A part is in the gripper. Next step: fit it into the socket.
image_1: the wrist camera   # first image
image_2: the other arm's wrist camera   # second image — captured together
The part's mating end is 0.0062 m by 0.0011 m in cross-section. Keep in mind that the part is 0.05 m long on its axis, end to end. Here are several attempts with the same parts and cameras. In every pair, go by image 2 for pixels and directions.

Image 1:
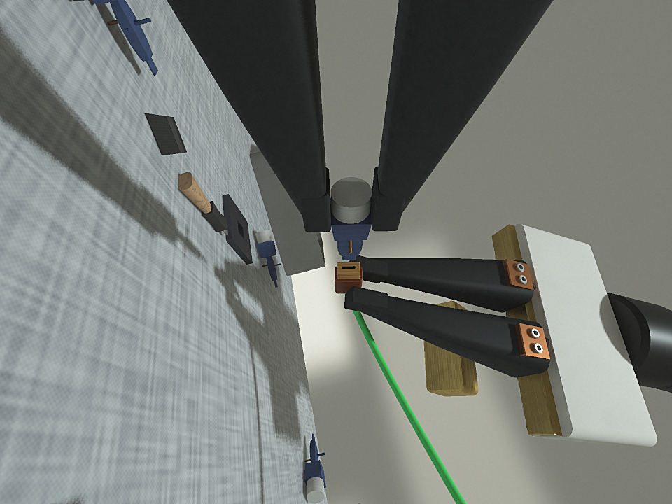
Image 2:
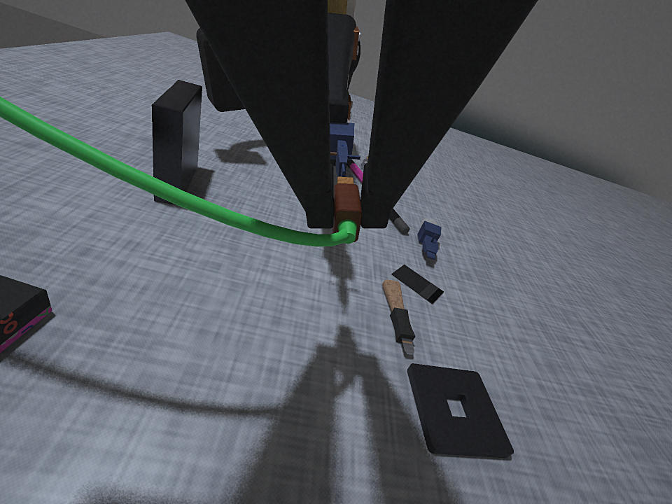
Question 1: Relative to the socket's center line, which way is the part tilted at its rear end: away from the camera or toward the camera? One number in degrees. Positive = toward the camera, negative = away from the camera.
-0.2
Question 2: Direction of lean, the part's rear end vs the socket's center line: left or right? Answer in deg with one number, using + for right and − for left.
0.0
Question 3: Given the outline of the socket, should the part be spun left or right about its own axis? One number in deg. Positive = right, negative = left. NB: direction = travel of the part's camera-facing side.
0.0
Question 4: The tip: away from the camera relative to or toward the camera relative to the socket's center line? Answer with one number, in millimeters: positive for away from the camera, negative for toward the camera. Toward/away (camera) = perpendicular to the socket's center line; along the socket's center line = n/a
0.0
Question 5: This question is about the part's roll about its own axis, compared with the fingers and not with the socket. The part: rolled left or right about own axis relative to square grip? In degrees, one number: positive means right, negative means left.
0.0
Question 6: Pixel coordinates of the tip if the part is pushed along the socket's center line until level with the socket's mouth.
(344, 189)
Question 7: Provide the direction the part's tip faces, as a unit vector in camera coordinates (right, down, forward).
[0.03, 0.68, -0.73]

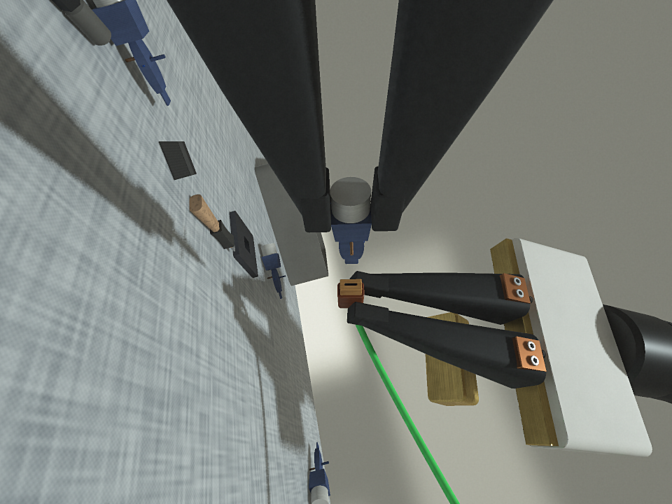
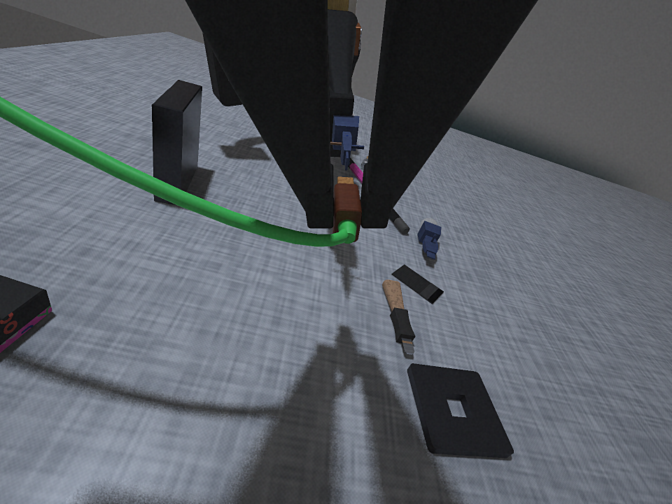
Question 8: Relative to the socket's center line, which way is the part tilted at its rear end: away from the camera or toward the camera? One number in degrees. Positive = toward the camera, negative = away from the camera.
-1.5
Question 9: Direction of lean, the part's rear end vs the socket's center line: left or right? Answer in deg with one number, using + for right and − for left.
1.7
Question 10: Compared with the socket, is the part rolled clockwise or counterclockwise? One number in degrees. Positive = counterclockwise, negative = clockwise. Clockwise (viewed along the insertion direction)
-0.3
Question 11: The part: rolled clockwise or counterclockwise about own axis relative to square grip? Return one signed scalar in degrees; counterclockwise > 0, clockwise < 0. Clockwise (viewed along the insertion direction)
-0.4
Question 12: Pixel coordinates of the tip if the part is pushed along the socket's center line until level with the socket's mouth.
(349, 188)
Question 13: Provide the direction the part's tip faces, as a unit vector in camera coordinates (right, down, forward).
[0.00, 0.66, -0.75]

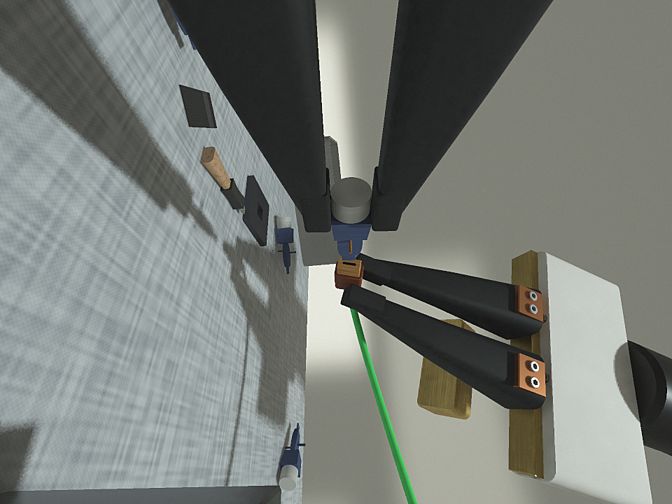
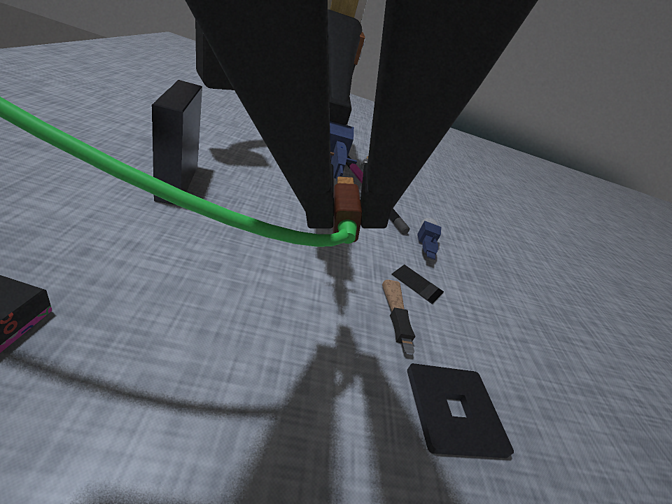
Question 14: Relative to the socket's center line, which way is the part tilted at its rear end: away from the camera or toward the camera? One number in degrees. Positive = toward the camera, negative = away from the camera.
0.0
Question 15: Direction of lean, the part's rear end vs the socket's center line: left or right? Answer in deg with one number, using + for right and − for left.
0.0
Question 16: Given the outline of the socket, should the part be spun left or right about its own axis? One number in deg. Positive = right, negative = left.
-11.9
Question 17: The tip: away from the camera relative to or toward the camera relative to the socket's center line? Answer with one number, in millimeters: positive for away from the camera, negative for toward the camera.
-0.2
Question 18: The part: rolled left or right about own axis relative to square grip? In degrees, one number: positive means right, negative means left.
0.8
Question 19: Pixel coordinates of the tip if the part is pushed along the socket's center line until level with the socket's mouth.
(340, 188)
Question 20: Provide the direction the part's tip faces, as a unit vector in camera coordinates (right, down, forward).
[0.03, 0.68, -0.73]

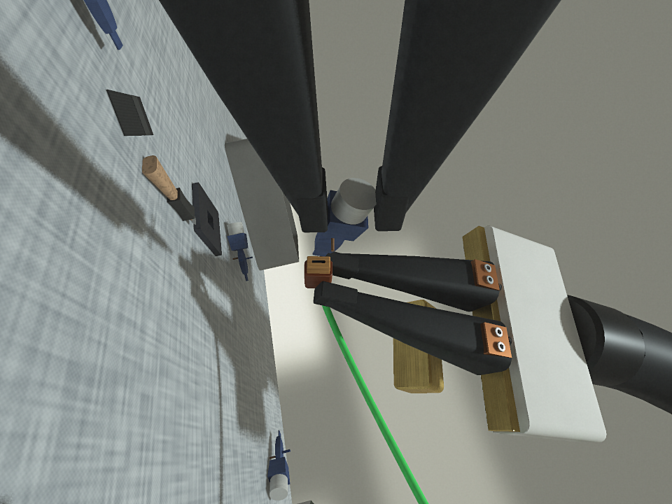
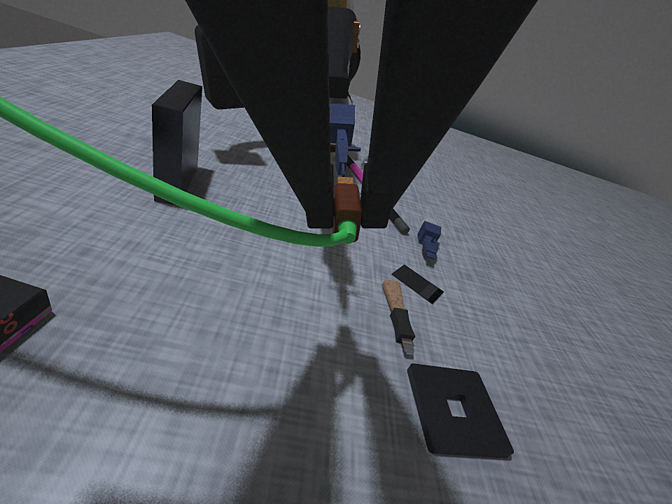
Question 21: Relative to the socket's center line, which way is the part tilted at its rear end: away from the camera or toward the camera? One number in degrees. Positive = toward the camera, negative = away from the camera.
14.8
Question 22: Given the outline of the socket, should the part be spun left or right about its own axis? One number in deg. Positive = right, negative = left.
0.0
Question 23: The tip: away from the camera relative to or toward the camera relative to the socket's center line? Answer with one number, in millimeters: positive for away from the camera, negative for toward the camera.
0.0
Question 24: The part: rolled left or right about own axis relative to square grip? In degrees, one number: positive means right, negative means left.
-0.4
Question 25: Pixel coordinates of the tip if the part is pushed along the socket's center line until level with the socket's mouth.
(343, 189)
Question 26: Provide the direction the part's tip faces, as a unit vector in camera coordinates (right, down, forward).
[0.03, 0.85, -0.53]

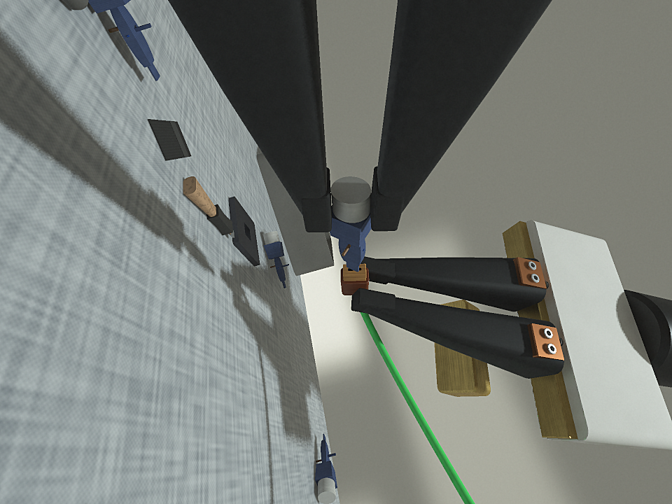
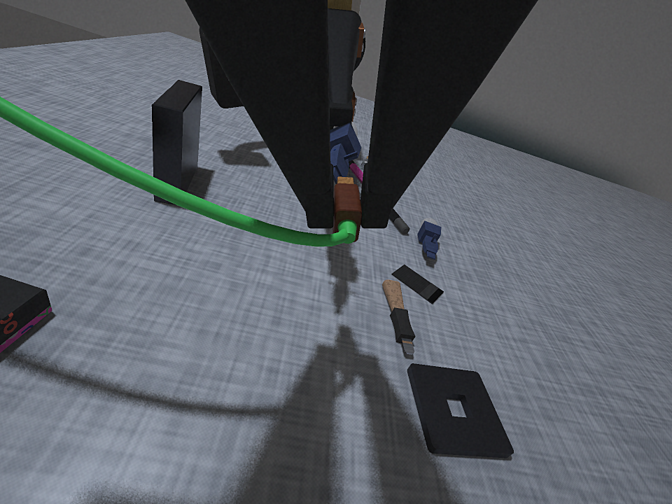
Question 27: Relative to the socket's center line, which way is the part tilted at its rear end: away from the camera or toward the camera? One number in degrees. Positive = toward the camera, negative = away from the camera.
-1.1
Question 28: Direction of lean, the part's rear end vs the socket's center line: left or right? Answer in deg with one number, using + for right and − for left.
7.6
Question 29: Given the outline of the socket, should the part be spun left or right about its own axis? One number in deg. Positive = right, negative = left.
30.1
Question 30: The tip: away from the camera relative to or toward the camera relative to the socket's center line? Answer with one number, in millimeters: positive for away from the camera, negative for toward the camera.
0.5
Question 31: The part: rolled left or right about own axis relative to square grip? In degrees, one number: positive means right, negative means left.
-30.3
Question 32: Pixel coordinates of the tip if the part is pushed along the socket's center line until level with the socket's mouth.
(336, 190)
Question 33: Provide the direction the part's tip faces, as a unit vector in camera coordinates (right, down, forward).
[-0.10, 0.67, -0.73]

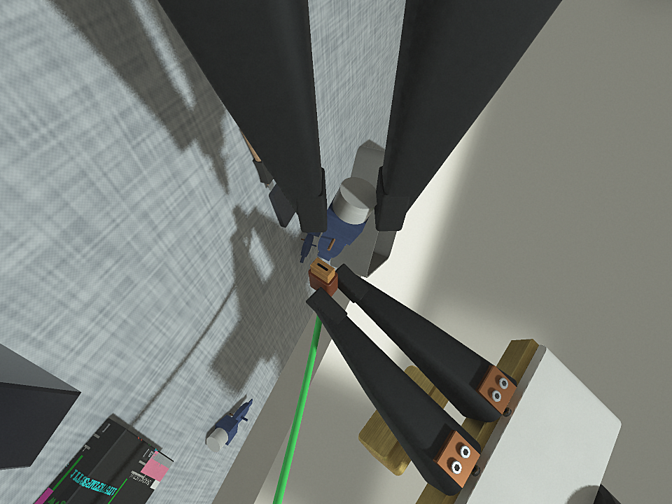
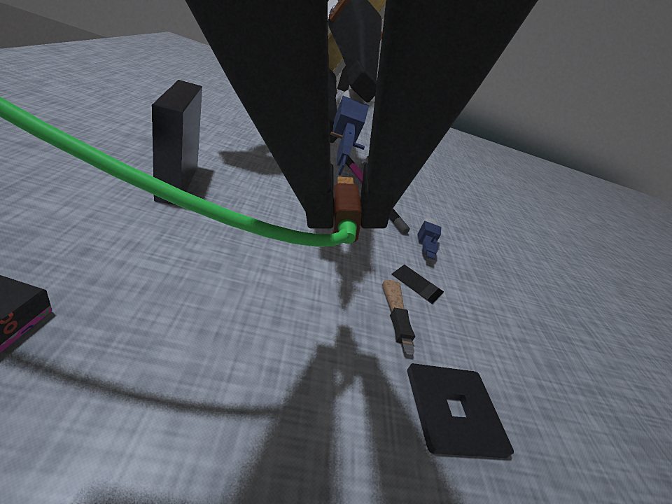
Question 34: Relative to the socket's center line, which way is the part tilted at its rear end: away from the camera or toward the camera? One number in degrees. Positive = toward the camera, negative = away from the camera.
12.5
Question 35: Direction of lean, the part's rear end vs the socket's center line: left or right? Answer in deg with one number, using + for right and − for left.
9.9
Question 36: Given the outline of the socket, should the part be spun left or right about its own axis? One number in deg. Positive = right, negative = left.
-13.5
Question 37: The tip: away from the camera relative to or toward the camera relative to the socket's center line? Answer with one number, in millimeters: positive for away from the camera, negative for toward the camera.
-1.6
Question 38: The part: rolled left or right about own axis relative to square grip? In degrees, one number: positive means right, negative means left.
-23.3
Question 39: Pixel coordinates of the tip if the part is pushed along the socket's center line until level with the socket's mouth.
(342, 185)
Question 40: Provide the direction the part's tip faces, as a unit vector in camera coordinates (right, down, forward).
[-0.12, 0.82, -0.55]
